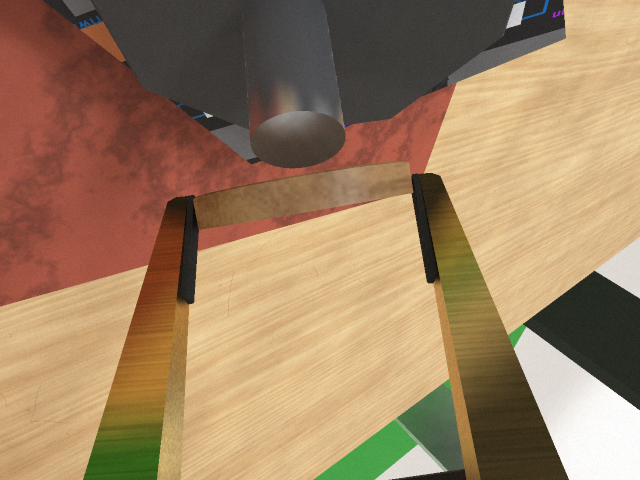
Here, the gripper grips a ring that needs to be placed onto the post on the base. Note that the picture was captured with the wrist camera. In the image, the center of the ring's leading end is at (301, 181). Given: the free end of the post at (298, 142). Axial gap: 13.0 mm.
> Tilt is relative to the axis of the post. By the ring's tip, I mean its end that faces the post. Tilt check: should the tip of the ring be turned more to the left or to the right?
right
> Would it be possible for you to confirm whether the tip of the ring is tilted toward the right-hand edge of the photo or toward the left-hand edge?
It is tilted toward the left-hand edge.
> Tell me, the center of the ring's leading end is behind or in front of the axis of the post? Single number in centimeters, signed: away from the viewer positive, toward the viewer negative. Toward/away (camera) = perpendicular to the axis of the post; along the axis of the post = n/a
-0.39
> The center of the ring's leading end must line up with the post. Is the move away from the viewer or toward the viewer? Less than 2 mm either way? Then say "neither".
Away
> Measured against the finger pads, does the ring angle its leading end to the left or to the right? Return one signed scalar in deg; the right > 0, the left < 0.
-4
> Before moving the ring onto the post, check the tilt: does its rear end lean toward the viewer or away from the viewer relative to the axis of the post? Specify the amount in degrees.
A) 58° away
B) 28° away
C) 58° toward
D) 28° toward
B
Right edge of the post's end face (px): (345, 136)
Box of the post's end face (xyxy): [250, 111, 345, 168]
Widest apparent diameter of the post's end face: 95 px
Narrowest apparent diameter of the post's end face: 56 px
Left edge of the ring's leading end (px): (195, 199)
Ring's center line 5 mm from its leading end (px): (305, 203)
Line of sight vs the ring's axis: 87°
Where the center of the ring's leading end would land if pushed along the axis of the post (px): (295, 132)
